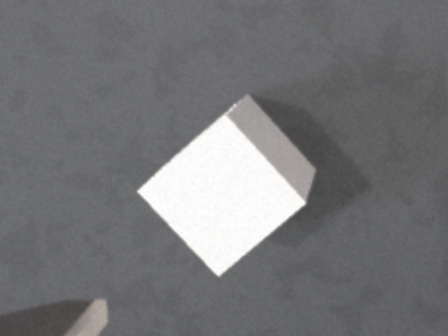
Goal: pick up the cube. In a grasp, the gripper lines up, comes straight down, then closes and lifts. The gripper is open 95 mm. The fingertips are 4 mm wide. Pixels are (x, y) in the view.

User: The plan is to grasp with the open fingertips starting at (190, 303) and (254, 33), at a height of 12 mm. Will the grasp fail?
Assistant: No
